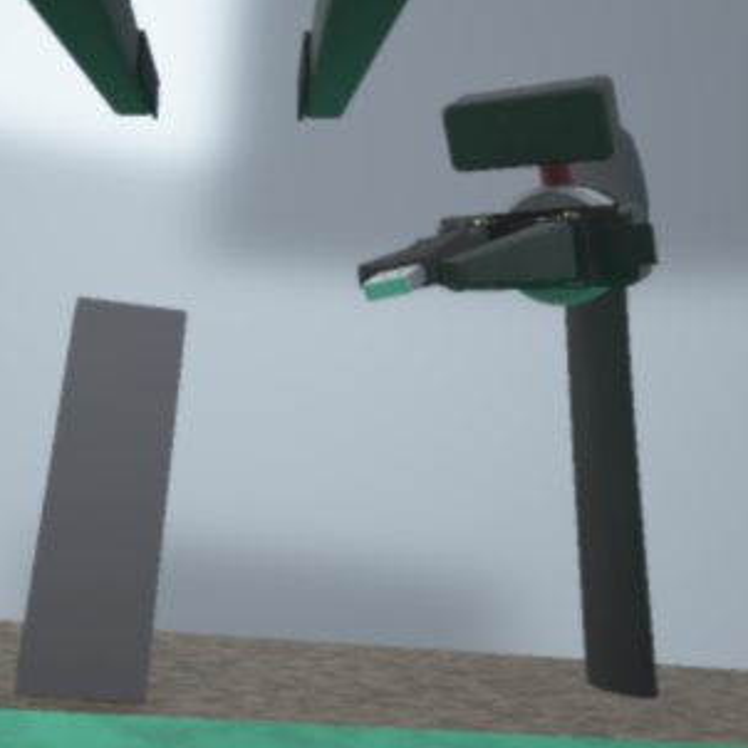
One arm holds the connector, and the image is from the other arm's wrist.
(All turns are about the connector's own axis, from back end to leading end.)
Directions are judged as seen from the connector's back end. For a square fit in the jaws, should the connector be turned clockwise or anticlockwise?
anticlockwise

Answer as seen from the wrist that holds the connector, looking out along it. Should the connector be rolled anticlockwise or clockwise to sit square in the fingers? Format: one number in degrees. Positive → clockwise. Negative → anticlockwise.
-10
